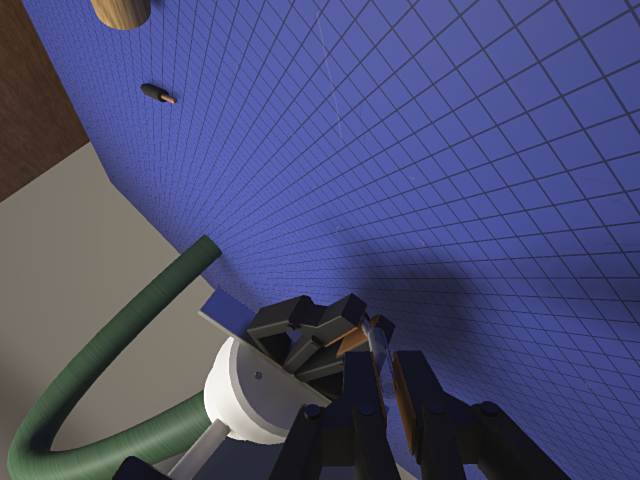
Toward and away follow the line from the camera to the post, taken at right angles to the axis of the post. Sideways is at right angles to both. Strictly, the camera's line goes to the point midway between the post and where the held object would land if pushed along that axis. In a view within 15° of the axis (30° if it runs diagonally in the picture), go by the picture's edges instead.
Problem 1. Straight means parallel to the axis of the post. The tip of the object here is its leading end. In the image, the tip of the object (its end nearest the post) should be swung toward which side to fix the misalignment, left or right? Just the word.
left
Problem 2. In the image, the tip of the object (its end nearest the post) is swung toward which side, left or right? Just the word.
right
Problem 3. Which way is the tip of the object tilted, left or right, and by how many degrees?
Right, 6 degrees
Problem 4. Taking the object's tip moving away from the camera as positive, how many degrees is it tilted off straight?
-2°
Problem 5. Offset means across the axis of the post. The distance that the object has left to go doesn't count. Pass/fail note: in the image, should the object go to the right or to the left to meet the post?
To the left
